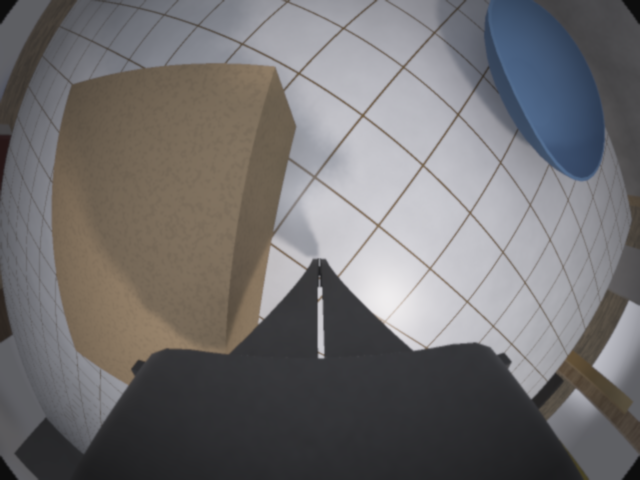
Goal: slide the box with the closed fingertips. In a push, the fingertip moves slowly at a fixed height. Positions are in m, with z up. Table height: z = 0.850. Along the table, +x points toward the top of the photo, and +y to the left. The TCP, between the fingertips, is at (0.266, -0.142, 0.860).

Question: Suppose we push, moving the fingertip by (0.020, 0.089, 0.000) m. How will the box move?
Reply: It slides along with almost no turn.
